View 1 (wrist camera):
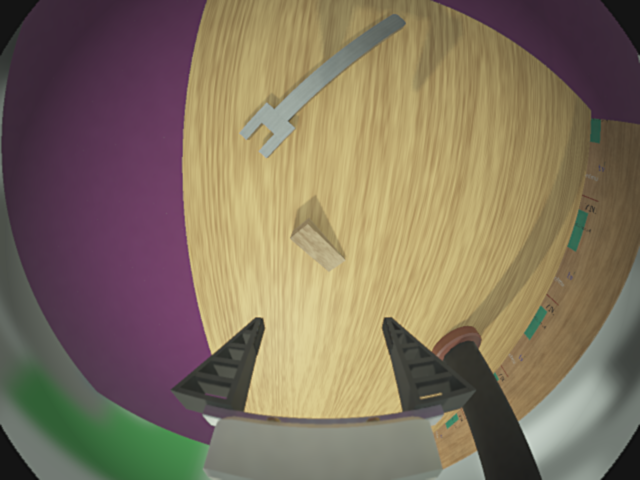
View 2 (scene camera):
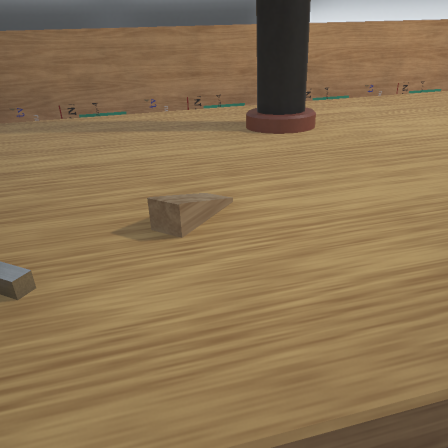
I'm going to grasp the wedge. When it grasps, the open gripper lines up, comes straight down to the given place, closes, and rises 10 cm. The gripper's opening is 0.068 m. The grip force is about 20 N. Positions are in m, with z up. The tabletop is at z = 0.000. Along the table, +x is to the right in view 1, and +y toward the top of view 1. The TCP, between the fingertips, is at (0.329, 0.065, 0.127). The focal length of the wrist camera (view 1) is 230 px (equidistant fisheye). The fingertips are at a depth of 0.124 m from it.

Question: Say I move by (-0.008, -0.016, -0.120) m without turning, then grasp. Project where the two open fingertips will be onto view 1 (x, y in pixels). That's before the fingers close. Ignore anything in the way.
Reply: (284, 256) and (348, 255)

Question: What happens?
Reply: It slips out of the fingers as they lift.
